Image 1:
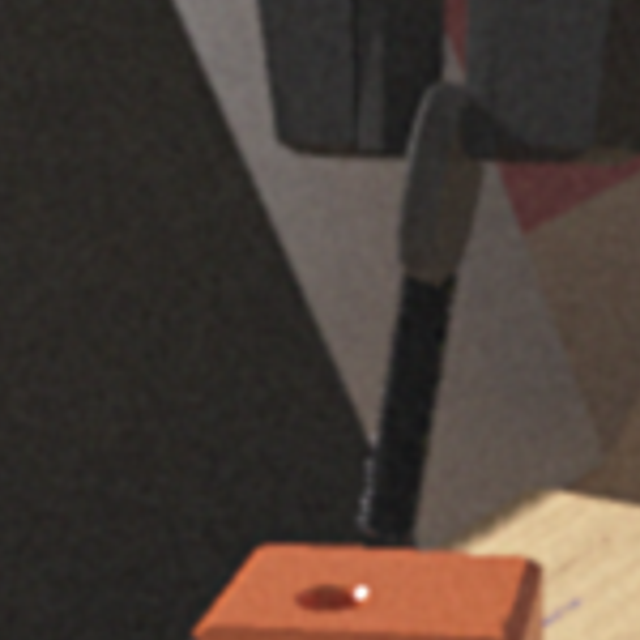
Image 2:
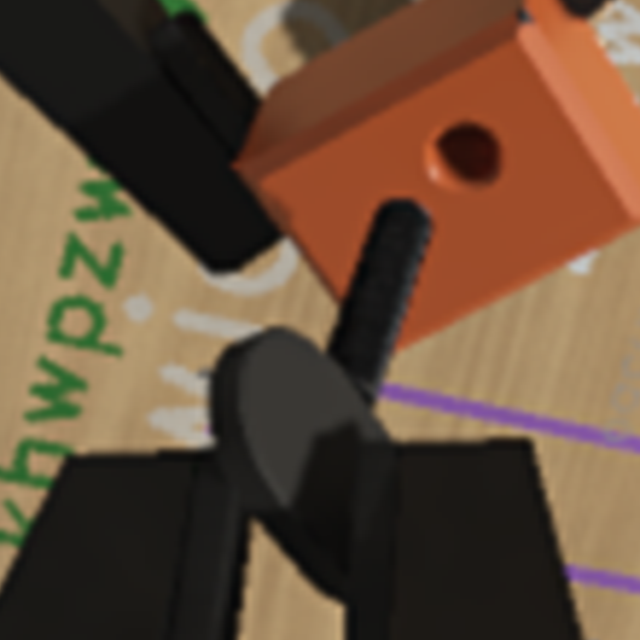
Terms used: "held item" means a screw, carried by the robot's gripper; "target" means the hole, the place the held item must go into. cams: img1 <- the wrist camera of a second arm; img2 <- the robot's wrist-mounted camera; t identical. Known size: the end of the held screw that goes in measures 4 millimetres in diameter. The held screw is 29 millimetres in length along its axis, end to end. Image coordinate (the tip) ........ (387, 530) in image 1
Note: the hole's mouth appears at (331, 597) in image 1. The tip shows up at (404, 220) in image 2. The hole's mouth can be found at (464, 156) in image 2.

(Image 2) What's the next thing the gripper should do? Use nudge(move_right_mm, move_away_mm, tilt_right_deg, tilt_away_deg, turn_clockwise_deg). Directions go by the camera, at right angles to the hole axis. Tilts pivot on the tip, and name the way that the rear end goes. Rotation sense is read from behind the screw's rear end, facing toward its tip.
nudge(3.1, -2.8, 5, -11, 0)
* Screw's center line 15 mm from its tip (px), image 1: (423, 313)
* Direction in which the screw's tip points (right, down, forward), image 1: [-0.19, 0.92, 0.35]
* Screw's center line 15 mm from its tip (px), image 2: (353, 369)
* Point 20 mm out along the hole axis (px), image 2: (441, 300)
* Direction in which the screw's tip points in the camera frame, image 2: [0.15, -0.60, 0.79]
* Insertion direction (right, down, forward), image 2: [0.04, -0.46, 0.88]
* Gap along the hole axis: 5.2 mm
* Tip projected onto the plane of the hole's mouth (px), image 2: (411, 186)
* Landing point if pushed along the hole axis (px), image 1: (390, 600)

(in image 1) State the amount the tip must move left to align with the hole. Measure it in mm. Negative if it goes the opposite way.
4.1

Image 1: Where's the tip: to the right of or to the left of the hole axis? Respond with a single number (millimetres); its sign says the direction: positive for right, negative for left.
4.1

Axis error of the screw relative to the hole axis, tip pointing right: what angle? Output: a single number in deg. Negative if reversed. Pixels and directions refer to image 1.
-11.3
